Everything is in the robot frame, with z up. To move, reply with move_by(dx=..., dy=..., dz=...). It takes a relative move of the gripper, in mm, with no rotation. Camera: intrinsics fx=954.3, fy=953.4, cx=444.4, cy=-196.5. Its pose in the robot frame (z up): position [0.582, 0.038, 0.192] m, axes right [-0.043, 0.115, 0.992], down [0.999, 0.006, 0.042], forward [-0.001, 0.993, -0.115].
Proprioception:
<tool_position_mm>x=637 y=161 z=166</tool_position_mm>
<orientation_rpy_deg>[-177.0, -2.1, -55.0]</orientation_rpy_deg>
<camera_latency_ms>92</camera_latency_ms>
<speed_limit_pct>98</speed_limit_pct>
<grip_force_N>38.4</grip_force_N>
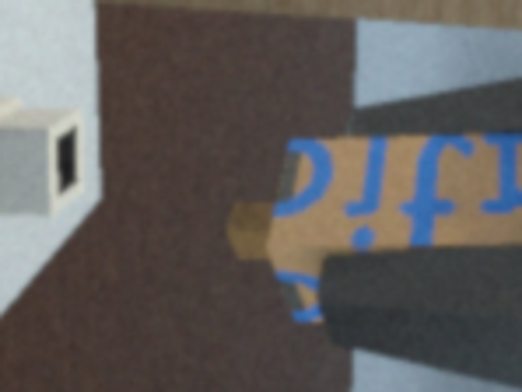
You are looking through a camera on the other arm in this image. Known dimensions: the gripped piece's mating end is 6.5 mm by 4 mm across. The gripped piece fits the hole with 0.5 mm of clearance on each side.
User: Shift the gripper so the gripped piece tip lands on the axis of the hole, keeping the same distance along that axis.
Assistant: move_by(dx=-9, dy=-1, dz=-1)

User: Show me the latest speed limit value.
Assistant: 98%

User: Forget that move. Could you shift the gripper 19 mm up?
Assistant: move_by(dx=0, dy=0, dz=19)
